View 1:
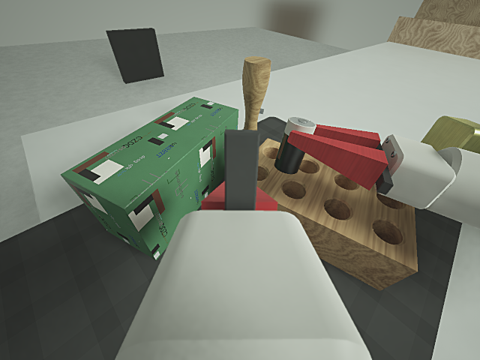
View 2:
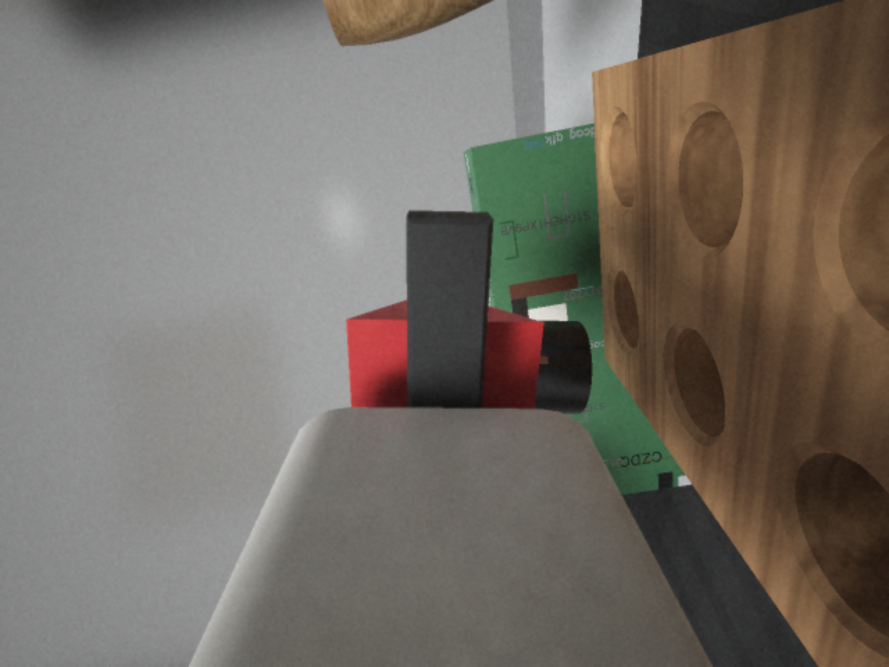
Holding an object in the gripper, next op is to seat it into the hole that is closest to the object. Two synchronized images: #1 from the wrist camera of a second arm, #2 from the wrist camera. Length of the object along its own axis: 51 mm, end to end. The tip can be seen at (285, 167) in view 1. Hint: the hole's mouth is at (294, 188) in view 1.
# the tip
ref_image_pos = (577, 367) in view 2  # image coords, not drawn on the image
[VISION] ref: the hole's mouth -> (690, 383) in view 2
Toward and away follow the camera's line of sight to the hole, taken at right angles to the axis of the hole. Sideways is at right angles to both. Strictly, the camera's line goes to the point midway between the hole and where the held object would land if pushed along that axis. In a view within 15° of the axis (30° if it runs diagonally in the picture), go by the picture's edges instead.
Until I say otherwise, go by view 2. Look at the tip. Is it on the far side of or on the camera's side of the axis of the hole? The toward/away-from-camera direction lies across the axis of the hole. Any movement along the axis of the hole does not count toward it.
Far side
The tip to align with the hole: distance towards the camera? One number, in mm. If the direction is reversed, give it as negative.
13.5
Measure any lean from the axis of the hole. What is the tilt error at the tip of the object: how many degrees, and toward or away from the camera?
7° away from the camera
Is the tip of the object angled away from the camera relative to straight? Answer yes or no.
yes
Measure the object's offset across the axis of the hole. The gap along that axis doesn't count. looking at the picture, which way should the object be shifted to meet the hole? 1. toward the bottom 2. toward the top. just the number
1
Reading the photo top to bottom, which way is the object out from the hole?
Toward the top
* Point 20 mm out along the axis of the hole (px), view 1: (299, 175)
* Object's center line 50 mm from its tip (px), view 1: (302, 121)
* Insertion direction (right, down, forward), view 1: [-0.06, 0.70, 0.71]
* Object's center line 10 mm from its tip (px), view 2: (541, 366)
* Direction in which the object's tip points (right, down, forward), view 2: [1.00, 0.01, 0.03]
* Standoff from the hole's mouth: 23.4 mm
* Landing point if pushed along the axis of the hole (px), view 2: (662, 353)
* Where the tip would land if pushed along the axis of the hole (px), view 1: (281, 182)
